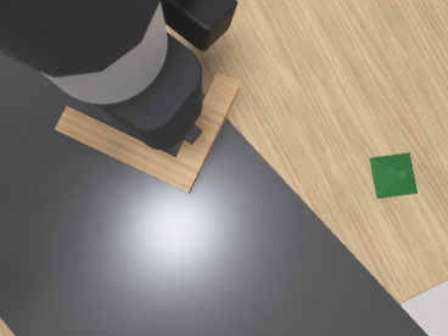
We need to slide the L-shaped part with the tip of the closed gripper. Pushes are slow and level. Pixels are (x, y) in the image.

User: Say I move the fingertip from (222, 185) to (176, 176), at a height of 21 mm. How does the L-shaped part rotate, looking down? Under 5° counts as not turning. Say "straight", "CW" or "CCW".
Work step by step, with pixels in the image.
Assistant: In the image, it goes mostly left.
The center of mass is at (161, 140).
The push's line passes below the center of mass.
Pushing left, below the center of mass, turns it clockwise.
Answer: CW
